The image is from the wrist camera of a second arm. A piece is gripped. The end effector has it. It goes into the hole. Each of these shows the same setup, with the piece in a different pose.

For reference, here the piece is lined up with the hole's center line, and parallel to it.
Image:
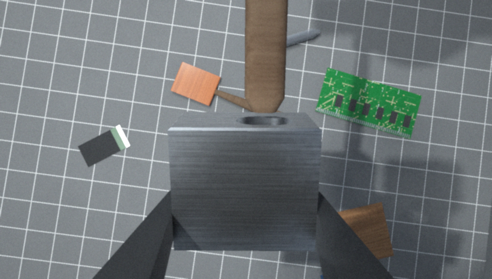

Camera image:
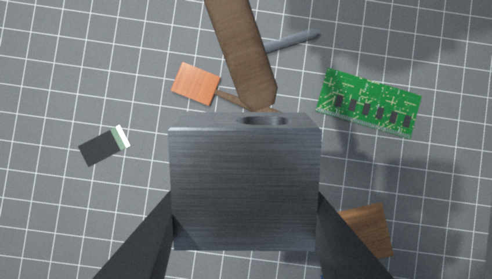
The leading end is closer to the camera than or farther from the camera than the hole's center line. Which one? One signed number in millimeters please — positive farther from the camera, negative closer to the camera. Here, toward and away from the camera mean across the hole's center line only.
0.0
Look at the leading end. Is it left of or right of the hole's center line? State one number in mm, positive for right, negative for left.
-0.3
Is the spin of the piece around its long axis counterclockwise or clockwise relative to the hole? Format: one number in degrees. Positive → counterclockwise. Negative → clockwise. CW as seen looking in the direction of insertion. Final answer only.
-2
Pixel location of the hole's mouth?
(264, 120)
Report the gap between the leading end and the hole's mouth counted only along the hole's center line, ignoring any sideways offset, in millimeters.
4.0 mm

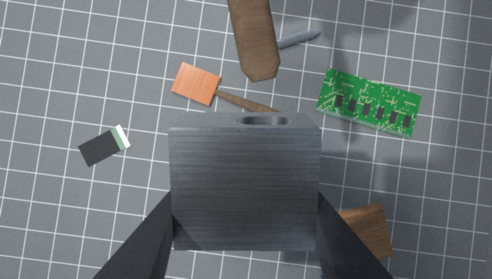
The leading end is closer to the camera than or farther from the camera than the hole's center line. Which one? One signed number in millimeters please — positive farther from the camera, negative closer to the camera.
0.1
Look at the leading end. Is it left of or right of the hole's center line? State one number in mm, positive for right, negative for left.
-0.4
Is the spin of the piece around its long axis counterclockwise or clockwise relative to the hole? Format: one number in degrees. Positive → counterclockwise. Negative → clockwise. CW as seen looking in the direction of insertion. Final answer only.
13
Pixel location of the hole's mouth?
(264, 120)
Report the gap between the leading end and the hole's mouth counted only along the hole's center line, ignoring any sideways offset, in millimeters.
11.7 mm

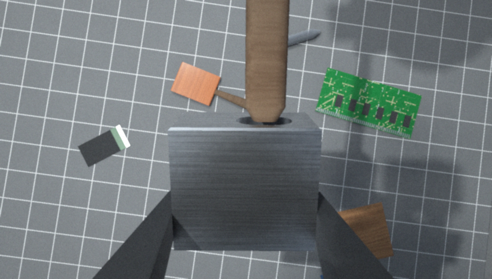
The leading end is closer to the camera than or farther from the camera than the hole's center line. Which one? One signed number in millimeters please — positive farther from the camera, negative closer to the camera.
-2.0
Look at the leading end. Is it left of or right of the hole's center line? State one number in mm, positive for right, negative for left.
0.2
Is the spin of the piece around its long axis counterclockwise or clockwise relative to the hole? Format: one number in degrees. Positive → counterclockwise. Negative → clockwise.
0
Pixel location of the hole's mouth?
(264, 120)
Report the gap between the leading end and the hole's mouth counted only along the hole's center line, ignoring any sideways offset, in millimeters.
0.4 mm

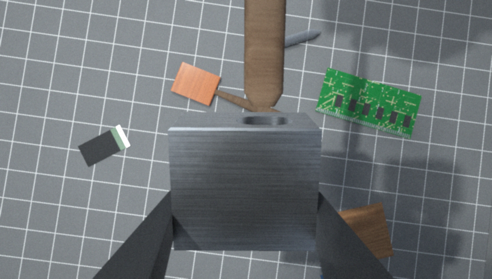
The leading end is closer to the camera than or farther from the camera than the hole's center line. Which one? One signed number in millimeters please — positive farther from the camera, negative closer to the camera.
2.7
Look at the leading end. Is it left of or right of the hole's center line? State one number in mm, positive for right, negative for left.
-0.4
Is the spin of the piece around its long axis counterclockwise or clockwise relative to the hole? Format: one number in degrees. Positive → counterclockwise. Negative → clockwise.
-4
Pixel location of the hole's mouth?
(264, 120)
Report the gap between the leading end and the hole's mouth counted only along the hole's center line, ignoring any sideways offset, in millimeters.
3.9 mm

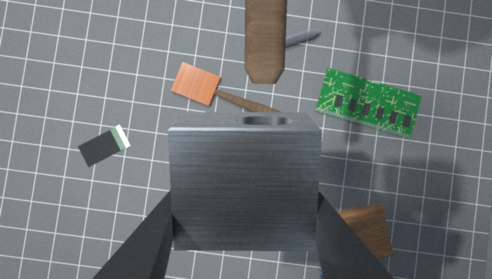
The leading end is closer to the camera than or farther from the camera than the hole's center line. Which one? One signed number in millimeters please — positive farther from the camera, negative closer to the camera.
2.1
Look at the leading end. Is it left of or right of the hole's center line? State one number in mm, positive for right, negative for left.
-0.2
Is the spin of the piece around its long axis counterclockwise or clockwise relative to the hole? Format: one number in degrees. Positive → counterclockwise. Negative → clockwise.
0
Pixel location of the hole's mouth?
(264, 120)
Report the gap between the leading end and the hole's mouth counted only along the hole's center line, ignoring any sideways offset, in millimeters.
10.6 mm
